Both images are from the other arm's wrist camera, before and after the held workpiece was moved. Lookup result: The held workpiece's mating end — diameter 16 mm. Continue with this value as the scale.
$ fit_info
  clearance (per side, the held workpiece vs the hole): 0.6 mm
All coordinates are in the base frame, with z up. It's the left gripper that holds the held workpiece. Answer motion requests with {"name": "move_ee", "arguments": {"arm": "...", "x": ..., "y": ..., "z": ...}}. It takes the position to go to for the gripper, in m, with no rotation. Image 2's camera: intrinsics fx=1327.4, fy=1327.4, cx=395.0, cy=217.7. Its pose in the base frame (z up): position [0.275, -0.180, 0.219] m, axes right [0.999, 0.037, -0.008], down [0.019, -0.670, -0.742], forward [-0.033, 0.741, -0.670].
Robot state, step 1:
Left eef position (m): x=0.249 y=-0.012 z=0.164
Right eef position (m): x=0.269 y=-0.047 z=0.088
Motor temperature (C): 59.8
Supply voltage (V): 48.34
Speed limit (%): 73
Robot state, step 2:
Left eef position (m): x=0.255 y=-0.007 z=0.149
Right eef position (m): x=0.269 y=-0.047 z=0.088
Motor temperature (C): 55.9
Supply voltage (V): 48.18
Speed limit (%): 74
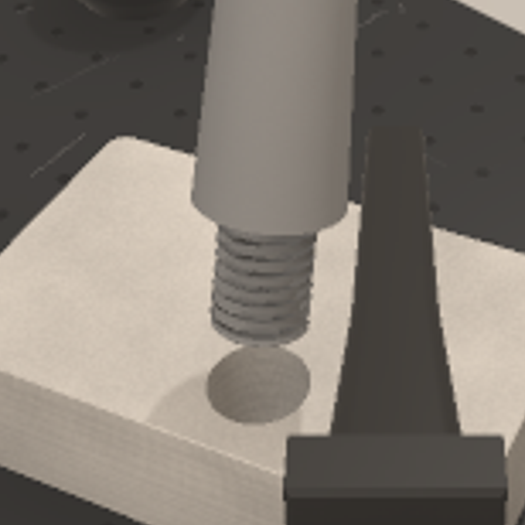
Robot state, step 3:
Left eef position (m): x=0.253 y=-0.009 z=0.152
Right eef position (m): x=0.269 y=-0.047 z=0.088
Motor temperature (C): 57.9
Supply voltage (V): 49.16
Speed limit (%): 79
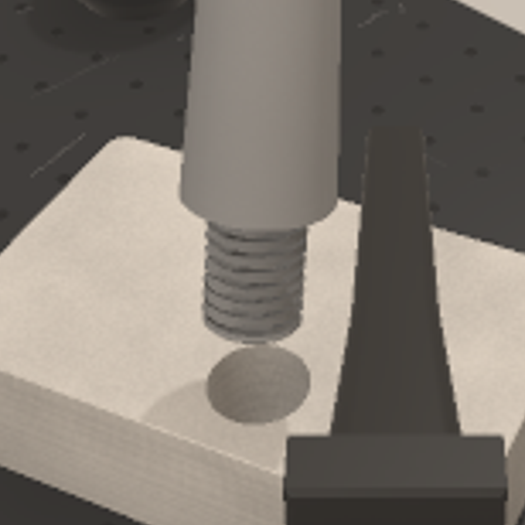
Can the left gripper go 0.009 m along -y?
{"name": "move_ee", "arguments": {"arm": "left", "x": 0.253, "y": -0.018, "z": 0.152}}
